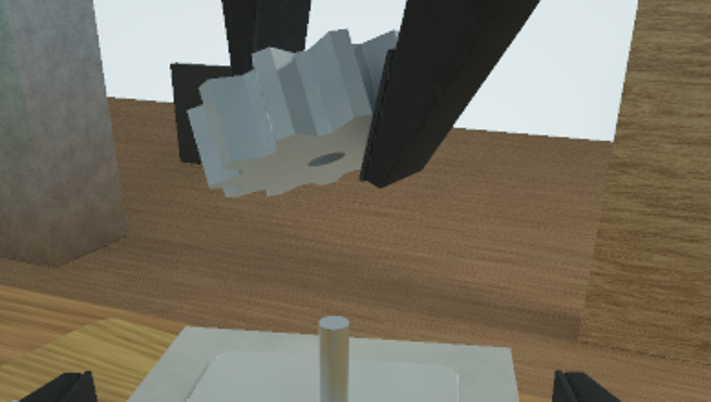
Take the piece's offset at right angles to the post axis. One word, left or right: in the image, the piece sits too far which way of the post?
left
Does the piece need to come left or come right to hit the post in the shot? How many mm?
Right, 1.4 mm
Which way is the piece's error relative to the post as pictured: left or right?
Left
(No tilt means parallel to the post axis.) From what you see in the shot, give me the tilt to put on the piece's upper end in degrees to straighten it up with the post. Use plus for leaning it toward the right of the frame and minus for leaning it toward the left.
16°
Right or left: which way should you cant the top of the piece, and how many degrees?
Right, 16 degrees
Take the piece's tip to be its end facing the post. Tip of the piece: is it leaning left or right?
Right.
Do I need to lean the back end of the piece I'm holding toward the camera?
Yes.
